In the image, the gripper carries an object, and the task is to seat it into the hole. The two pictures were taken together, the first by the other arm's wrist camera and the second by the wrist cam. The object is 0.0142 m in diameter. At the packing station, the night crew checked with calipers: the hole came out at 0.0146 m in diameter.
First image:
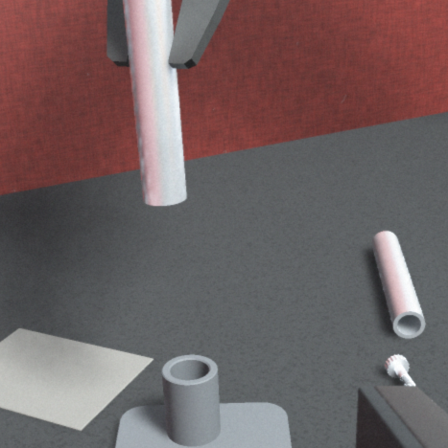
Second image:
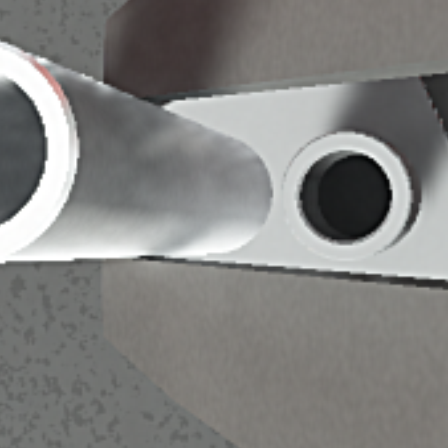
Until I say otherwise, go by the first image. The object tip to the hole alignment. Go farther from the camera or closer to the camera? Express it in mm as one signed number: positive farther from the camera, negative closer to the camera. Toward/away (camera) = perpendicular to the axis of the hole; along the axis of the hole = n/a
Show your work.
Tip at [165, 198], hole at [189, 368]
Gap along the axis ≈ 70.2 mm
Pushed straight in, it lands at [178, 380]
Its miss has a component of 10.9 px closer to the camera
Scale that way ≈ 1.46 px/mm
Offset = 10.9 / 1.46 = 7.5 mm
Final answer: 7.5
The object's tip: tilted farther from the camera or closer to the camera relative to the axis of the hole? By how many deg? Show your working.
If it were straight, the object would be seen about 70° from end-on
It's seen about 72° from end-on
Its tail end leans 72 - 70 = 2° farther from the camera, so its tip points closer to the camera
Final answer: 2 degrees closer
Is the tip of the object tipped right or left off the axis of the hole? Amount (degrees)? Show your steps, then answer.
Tip at [165, 198]
50 mm back along its center line: [150, 40]
If it were straight, that would be at [153, 41]
The difference has a component of 2.8 px left
At about 3.34 px/mm, that's 2.8 / 3.34 = 0.8 mm
Its tail end leans asin(0.8 / 50) = 1° that way, so its tip points right
Final answer: 1 degree right
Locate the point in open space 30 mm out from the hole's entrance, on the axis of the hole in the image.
[184, 297]
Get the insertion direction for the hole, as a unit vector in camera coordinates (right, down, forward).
[0.07, 0.89, 0.45]
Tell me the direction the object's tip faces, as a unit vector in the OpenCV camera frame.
[0.09, 0.90, 0.42]
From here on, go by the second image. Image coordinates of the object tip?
[213, 193]
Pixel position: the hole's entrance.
[345, 195]
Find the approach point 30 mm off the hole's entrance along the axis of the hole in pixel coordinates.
[324, 195]
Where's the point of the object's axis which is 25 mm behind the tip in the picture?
[173, 186]
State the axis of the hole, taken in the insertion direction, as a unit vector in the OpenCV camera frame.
[0.22, -0.03, 0.97]
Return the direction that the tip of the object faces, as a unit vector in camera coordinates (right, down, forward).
[0.21, 0.00, 0.98]
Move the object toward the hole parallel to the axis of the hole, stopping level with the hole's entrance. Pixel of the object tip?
[291, 194]
